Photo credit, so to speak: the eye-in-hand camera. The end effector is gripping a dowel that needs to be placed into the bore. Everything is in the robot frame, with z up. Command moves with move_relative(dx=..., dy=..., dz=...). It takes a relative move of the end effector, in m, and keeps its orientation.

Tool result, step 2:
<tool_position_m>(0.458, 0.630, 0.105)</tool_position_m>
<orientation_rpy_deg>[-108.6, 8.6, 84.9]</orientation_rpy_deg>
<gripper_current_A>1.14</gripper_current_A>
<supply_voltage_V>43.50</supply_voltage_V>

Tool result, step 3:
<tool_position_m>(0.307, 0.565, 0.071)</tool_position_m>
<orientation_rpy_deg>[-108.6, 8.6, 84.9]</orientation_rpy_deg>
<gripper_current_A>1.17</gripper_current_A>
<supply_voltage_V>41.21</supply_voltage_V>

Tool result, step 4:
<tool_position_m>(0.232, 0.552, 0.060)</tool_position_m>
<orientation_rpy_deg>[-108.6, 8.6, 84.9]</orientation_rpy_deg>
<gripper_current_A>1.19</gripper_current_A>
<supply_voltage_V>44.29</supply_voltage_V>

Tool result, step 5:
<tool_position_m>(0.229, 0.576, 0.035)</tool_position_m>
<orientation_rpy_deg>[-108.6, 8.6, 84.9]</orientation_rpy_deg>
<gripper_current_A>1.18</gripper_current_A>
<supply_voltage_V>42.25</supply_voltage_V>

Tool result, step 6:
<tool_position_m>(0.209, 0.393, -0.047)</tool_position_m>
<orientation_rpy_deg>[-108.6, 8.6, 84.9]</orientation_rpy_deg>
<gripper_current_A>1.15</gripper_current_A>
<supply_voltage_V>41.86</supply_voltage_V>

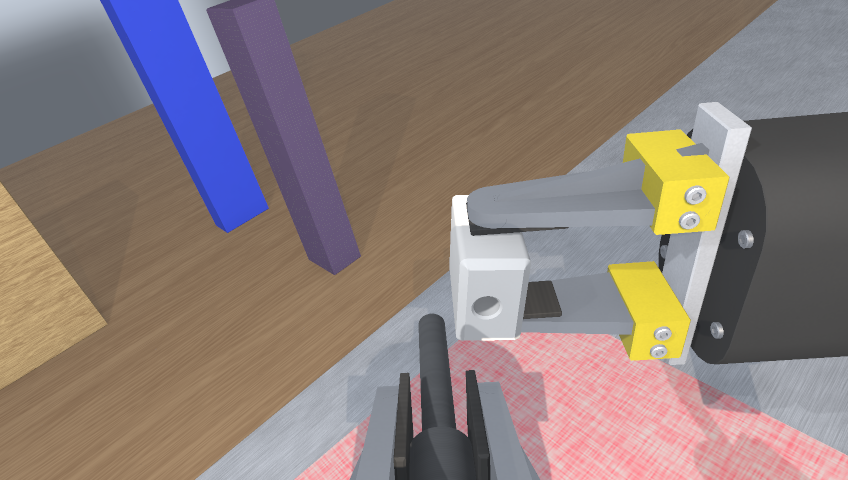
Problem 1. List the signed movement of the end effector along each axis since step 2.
(-0.249, -0.237, -0.152)
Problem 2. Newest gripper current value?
1.15 A
